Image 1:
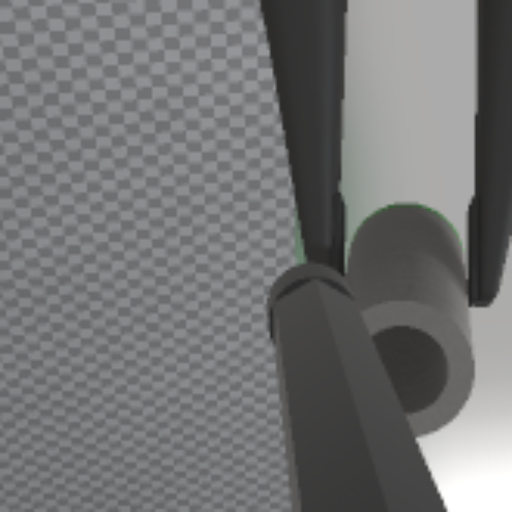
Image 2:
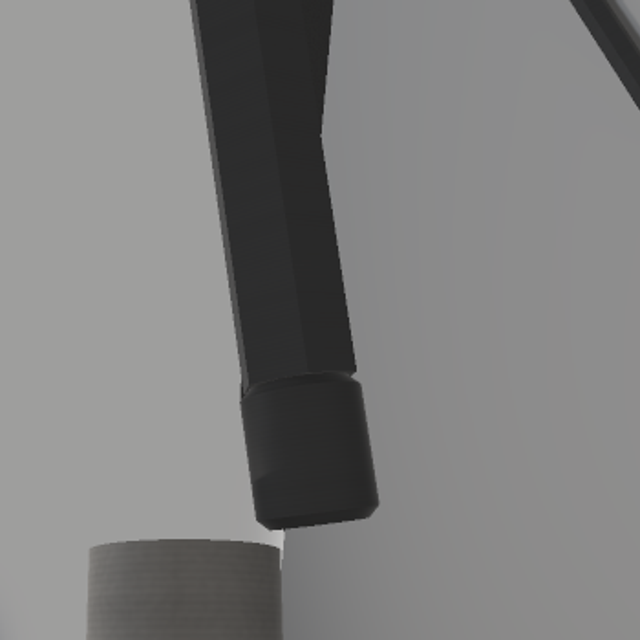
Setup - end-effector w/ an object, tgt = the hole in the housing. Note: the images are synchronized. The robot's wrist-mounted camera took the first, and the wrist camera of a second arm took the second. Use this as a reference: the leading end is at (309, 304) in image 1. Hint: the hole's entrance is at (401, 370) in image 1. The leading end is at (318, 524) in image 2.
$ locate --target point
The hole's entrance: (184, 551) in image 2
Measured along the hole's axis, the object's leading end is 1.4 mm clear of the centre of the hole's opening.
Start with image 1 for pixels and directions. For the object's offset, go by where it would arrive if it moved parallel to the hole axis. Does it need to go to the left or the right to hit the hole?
right

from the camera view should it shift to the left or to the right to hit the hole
to the right

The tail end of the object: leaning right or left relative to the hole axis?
right

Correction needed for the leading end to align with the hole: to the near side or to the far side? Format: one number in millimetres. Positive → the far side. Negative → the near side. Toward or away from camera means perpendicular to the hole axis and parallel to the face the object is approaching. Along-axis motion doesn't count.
7.6

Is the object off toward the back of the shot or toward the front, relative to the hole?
Toward the front

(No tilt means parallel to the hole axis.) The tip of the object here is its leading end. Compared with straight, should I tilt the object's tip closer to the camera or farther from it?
Closer to the camera.

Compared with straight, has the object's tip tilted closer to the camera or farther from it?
Farther from the camera.
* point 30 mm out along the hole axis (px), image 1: (397, 478)
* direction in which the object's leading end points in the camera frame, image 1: [-0.12, -0.03, 0.99]
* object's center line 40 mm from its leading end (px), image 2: (255, 89)
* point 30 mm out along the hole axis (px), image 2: (184, 268)
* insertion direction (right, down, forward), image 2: [0.00, 0.97, -0.25]
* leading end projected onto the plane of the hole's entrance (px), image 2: (319, 539)
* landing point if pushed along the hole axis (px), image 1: (310, 300)

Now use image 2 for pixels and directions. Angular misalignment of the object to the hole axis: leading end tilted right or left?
right

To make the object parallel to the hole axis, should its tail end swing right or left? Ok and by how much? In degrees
right, 7 degrees
